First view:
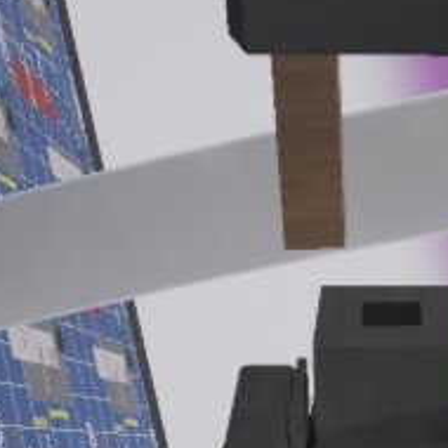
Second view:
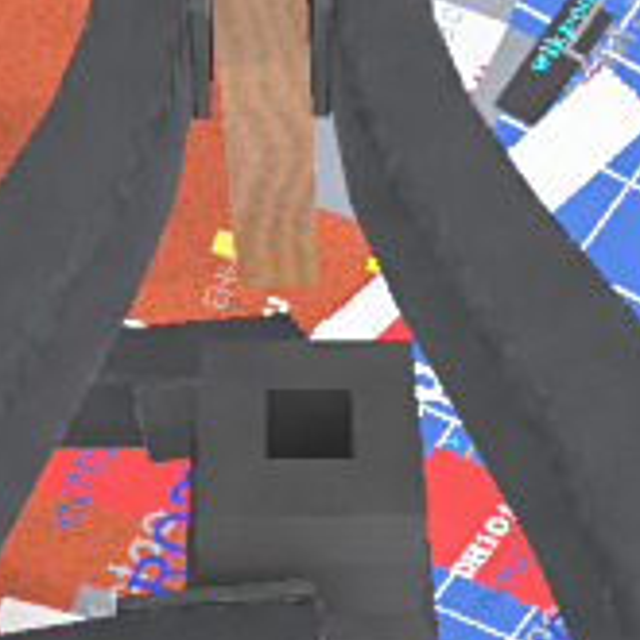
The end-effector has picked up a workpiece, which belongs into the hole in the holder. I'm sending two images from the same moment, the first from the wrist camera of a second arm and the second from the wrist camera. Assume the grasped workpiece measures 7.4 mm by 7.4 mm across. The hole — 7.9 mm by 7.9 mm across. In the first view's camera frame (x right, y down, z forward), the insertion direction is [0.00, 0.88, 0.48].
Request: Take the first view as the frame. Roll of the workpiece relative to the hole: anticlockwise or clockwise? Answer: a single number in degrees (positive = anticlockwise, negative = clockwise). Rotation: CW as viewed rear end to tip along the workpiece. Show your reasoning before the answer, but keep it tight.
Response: Across its tip, its midline runs from (286, 238) to (346, 237)
Matched to the hole, that would run from (286, 238) to (346, 237)
So it's rolled about 0°
Answer: 0

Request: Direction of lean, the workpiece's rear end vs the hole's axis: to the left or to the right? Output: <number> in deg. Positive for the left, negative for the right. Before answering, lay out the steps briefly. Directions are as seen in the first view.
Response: Tip at (316, 237)
20 mm back along its center line: (307, 76)
If it were straight, that would be at (309, 74)
The difference has a component of 2.4 px to the left
At about 8.61 px/mm, that's 2.4 / 8.61 = 0.3 mm
Its rear end leans asin(0.3 / 20) = 1° that way, so its tip points to the right
Answer: 1

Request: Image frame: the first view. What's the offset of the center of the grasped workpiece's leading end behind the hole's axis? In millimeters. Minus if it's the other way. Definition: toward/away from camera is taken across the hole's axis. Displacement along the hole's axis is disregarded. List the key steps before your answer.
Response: The first view: tip at (316, 237), hole at (391, 313)
The second view: tip at (278, 256), hole at (309, 423)
Let g be the gap along the axis, d the offset away from the first view's camera, and s the offset to the right in the first view
s ≈ -9.5 mm
In the first view it looks 9.5 mm out along the axis: 0.92 g + 0.4 d + 0.01 s = 9.5
In the second view it looks -3.0 mm across the axis (right is positive): 1.0 d + 0.07 s = -3.0
Solving: g = 11.4 mm, d = -2.3 mm
Answer: -2.3

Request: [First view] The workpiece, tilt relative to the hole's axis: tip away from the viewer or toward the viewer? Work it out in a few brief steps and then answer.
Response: If it were straight, the workpiece would be seen about 70° from end-on
It's seen about 68° from end-on
Its rear end leans 70 - 68 = 2° toward the viewer, so its tip points away from the viewer
Answer: Away
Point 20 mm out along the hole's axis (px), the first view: (391, 165)
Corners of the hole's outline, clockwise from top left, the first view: (362, 302), (420, 301), (422, 325), (361, 326)
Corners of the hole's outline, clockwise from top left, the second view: (265, 389), (351, 389), (355, 458), (265, 459)
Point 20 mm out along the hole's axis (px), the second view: (311, 264)
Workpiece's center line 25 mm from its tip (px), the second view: (264, 37)
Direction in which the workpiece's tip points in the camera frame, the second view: [0.05, 0.83, 0.55]
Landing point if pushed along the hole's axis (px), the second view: (278, 344)
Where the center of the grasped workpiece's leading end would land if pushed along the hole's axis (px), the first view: (319, 322)

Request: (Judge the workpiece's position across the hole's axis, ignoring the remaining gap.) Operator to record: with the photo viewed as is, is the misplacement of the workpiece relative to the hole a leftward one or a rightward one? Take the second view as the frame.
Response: Leftward

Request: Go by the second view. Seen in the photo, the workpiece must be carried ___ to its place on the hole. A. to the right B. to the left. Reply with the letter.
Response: A

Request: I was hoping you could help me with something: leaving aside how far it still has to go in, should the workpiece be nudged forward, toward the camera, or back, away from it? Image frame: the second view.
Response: forward
